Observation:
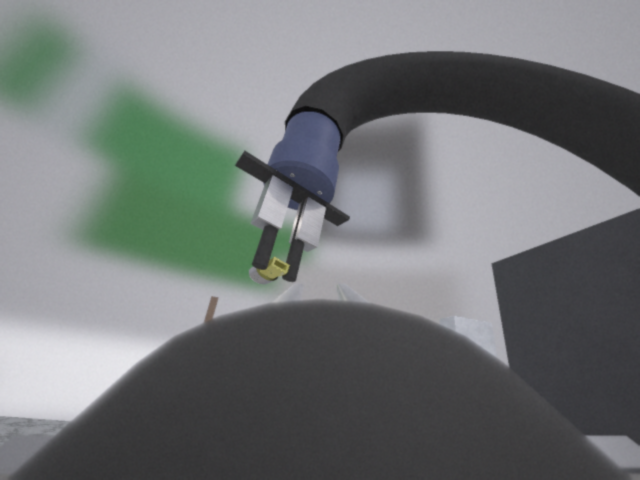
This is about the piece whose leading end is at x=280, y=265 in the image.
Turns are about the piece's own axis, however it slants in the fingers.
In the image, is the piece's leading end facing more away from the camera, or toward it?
Toward
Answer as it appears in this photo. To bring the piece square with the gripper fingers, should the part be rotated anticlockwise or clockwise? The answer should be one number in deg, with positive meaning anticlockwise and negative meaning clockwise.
+5
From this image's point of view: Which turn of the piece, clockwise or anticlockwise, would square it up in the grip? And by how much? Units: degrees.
5° anticlockwise
